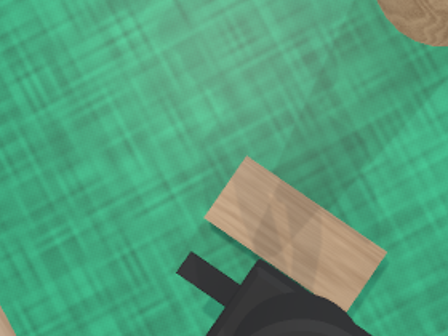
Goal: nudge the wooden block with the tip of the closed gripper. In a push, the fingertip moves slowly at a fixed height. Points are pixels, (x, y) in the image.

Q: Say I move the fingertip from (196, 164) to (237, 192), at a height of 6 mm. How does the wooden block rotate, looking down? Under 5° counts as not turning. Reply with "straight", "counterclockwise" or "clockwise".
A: straight
